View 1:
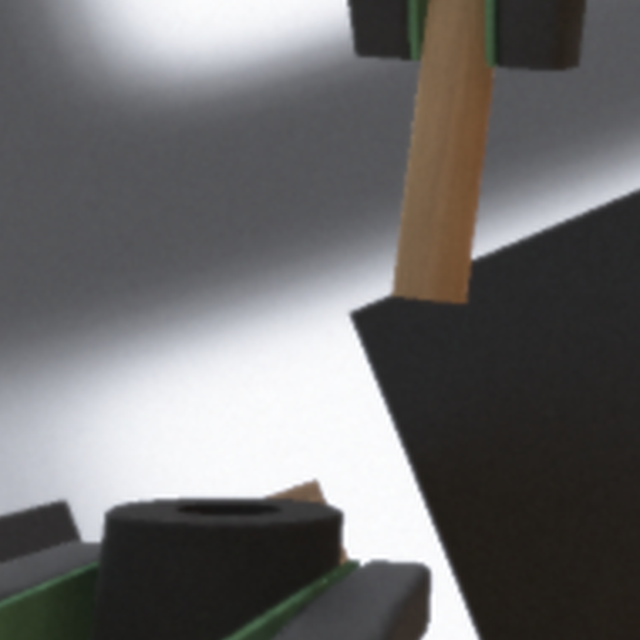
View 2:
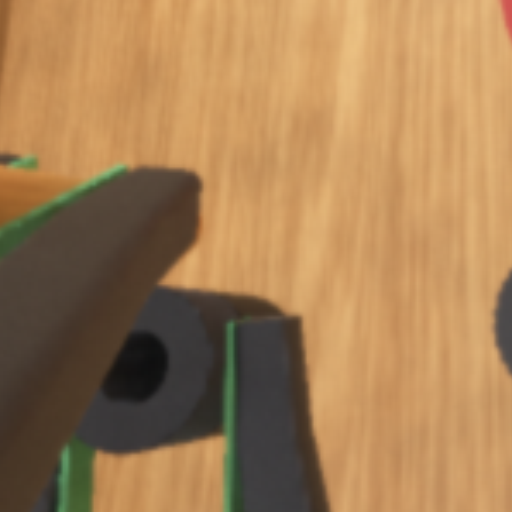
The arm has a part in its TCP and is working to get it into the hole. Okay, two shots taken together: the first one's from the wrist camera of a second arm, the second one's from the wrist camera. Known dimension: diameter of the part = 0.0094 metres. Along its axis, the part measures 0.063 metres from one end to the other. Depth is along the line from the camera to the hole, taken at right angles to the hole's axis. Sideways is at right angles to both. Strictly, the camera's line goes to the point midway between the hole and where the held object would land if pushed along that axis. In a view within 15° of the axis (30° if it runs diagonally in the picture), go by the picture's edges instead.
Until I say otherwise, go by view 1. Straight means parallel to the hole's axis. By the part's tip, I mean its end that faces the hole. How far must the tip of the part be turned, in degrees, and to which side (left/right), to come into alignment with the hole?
2 degrees, right
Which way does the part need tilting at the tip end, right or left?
Right
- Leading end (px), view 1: (428, 298)
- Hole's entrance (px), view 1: (230, 509)
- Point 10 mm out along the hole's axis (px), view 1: (239, 420)
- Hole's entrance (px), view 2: (133, 367)
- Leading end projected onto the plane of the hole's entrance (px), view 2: (234, 243)
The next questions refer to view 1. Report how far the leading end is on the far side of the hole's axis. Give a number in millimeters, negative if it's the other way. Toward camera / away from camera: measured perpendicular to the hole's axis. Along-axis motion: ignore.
+10.8
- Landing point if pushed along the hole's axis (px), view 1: (410, 500)
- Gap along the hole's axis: 26.1 mm
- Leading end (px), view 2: (168, 228)
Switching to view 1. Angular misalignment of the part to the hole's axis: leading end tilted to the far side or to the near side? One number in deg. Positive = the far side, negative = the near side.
+4
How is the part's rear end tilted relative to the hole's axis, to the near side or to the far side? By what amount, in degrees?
Near side, 4°
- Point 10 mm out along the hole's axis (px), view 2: (103, 368)
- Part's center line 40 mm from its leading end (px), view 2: (38, 217)
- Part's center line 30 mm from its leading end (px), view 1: (457, 72)
